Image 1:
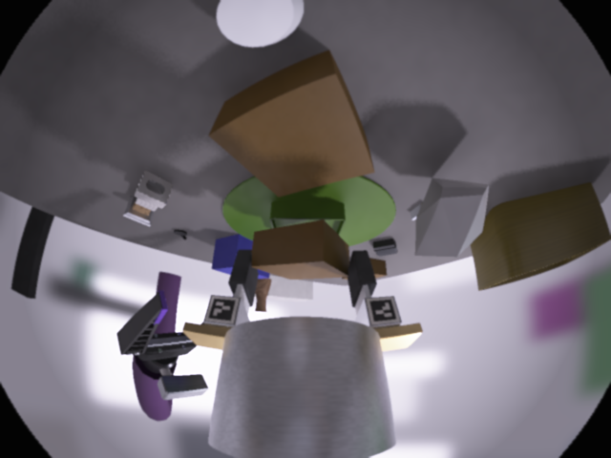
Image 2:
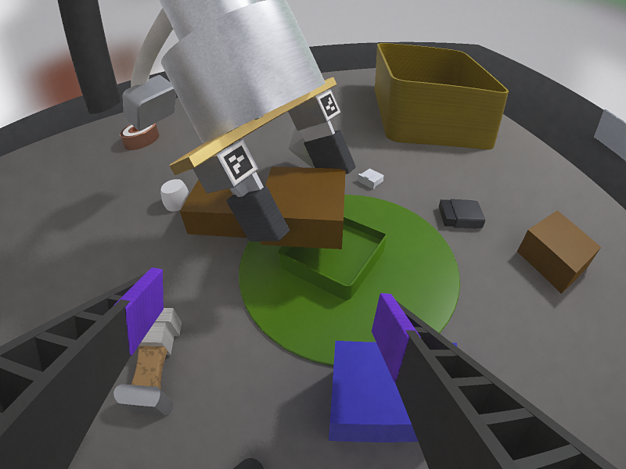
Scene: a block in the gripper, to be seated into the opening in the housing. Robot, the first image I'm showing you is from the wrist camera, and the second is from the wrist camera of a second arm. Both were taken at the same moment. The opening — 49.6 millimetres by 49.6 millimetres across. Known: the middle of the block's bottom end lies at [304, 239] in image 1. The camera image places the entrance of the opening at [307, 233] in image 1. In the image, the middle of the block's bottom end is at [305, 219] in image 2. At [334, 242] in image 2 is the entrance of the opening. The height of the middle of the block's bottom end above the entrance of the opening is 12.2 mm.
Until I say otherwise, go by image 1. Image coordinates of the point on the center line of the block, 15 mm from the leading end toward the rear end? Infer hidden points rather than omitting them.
[303, 261]
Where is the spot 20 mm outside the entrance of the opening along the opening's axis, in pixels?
[306, 258]
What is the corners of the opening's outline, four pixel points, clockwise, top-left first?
[271, 219], [344, 220], [334, 244], [278, 244]
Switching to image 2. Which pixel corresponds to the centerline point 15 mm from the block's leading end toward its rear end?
[304, 200]
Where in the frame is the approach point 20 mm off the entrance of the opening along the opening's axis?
[334, 219]
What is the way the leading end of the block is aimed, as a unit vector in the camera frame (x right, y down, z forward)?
[0.02, 0.70, 0.72]
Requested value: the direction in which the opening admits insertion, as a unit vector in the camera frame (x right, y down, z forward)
[0.02, 0.72, 0.69]
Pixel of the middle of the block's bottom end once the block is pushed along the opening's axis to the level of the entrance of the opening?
[306, 233]
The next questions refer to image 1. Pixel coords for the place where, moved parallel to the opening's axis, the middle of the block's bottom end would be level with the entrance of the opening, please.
[304, 222]
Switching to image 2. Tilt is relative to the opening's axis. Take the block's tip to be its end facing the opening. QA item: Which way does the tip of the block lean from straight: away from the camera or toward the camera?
The tip leans 2.0° away from the camera.
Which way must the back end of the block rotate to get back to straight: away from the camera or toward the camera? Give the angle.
Away from the camera, 2.0°
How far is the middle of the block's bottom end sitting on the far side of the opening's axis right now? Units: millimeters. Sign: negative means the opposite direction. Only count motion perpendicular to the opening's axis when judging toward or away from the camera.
9.2
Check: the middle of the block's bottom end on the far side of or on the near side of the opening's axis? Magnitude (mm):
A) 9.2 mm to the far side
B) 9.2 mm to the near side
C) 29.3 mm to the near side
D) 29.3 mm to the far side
A
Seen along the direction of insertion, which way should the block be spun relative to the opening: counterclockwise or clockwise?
It should be spun clockwise.
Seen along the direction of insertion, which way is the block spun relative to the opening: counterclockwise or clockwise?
It's spun counterclockwise.
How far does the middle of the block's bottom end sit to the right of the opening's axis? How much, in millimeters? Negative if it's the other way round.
-17.9
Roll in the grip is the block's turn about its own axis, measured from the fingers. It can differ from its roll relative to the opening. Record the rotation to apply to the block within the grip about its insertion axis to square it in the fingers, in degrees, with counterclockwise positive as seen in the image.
-28.0°
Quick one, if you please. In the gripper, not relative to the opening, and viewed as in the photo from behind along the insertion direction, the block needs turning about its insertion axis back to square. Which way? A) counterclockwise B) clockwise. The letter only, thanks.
B
